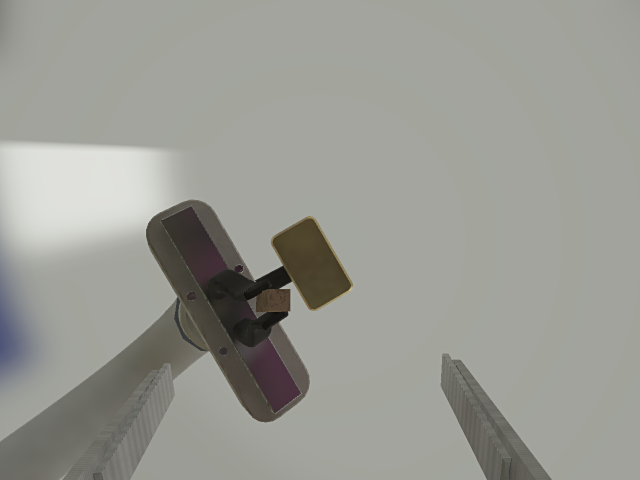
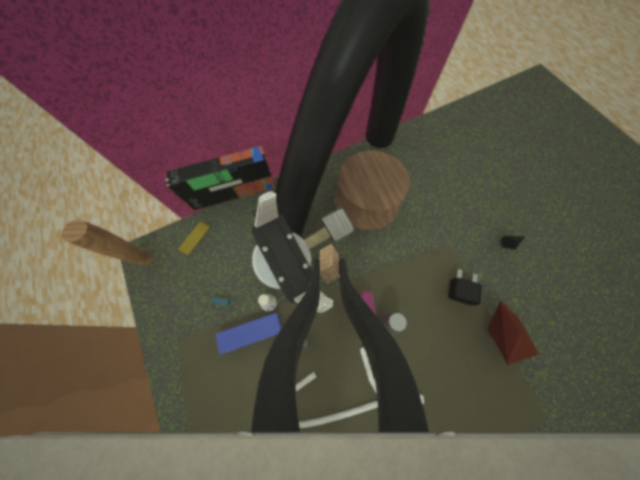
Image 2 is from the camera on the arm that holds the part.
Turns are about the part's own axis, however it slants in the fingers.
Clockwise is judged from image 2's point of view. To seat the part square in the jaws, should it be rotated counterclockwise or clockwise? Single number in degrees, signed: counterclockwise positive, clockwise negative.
-32
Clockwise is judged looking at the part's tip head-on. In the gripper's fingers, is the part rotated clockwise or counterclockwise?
Clockwise
